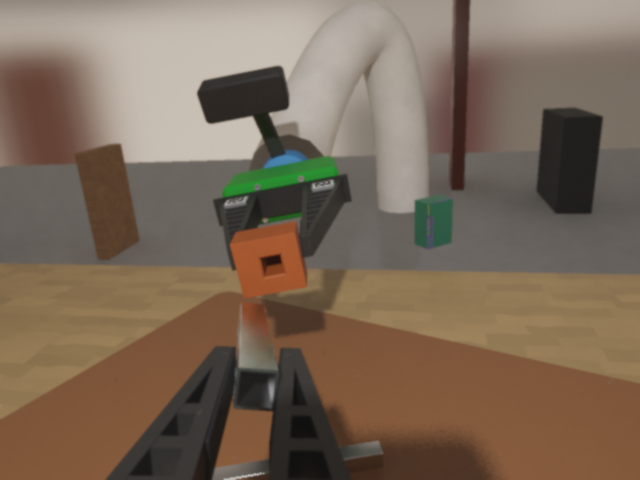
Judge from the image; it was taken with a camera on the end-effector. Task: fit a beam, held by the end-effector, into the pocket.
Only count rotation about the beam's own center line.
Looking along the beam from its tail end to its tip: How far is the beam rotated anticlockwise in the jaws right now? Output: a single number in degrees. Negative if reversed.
-5
